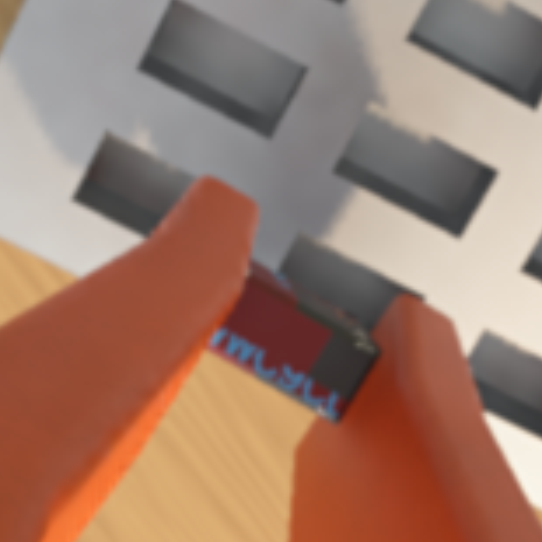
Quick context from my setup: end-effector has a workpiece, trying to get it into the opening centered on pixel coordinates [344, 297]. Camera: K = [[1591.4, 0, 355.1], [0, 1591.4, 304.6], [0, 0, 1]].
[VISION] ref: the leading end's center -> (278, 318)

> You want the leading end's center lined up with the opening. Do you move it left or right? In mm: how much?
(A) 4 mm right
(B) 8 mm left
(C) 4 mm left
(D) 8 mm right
D

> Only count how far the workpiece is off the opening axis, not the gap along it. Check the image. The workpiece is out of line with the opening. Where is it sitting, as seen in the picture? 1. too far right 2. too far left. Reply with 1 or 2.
2

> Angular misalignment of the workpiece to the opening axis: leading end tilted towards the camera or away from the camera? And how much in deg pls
away, 12°

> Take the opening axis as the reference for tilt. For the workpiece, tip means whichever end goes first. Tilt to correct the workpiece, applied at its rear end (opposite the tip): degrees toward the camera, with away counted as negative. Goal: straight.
-12°

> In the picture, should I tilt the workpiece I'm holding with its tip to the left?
No

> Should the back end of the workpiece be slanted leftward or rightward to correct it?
It should be slanted leftward.

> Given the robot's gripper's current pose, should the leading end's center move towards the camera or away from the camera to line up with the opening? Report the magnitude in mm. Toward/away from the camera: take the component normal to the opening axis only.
away, 1 mm

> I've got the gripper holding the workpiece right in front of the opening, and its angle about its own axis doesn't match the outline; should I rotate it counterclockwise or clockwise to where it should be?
Rotate it 3° counterclockwise.

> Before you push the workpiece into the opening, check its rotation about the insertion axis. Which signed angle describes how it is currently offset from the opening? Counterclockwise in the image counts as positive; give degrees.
-3°

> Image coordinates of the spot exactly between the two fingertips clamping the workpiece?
(277, 336)

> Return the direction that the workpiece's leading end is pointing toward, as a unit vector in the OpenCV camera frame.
[-0.10, -0.13, 0.99]

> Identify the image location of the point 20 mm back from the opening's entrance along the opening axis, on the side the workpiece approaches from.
(343, 353)

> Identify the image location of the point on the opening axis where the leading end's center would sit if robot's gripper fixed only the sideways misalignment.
(344, 328)

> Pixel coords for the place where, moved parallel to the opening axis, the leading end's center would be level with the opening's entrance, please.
(282, 288)

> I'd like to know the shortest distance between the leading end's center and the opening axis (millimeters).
8 mm

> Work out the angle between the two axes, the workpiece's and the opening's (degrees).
13°
